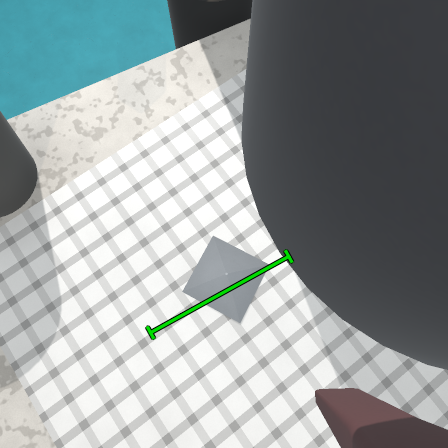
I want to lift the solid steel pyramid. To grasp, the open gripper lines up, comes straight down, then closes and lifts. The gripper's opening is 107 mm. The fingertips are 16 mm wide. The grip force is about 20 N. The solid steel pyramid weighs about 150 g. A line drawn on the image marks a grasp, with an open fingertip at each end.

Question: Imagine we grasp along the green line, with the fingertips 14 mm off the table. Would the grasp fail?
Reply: Yes
